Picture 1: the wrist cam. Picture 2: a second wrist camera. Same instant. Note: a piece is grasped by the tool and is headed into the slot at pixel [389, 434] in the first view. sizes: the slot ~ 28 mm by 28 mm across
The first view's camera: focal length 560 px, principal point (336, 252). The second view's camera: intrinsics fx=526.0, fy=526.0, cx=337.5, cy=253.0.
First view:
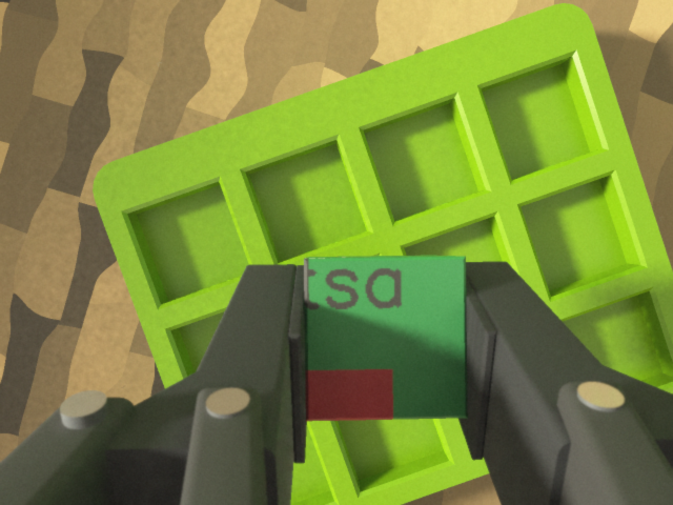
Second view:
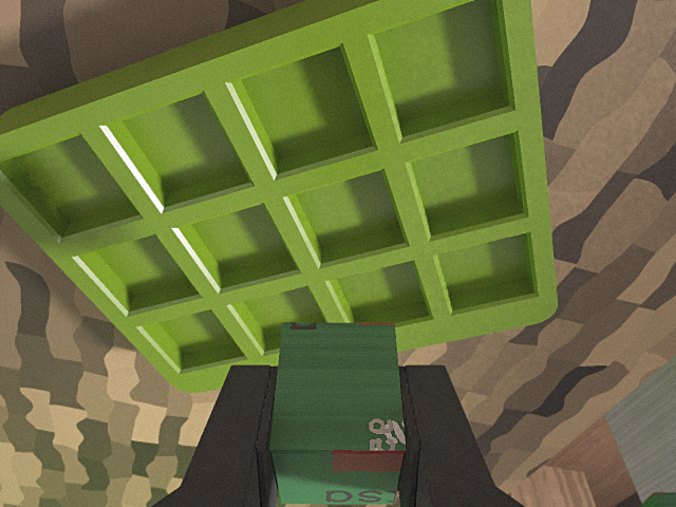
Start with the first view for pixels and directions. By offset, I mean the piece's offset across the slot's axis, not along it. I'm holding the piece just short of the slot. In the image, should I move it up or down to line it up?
down

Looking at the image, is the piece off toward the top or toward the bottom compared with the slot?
It's off toward the top of the image.

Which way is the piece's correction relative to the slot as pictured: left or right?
Right

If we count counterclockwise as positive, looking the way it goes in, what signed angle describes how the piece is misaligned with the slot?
-19°

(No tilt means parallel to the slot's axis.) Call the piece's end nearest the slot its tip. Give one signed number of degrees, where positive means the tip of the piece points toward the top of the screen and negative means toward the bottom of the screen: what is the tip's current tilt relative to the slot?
-2

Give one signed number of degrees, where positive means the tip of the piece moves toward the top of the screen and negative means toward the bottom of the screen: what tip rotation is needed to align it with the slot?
2

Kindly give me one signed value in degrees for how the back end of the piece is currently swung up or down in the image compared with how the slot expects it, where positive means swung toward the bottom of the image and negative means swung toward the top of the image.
-2°
